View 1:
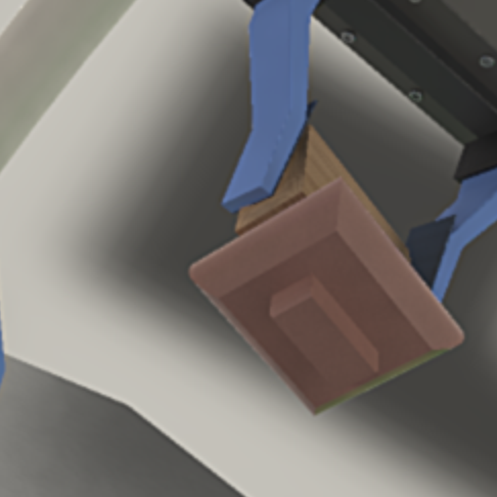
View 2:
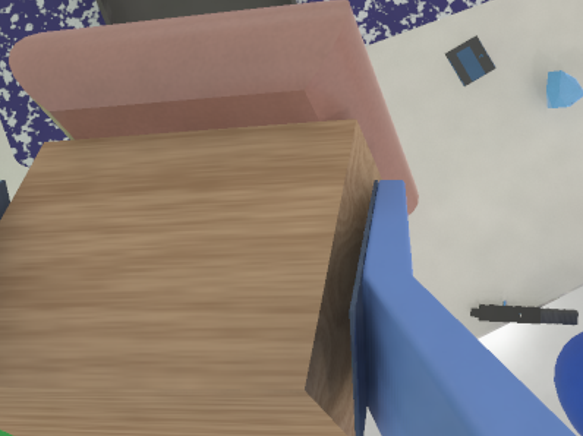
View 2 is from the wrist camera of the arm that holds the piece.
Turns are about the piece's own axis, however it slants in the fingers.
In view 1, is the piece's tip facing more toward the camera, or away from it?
toward
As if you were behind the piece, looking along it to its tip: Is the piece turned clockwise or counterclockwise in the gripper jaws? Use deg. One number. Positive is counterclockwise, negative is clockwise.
11
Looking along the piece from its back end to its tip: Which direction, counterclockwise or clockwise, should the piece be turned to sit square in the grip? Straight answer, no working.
clockwise
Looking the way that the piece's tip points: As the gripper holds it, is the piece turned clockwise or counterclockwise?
counterclockwise
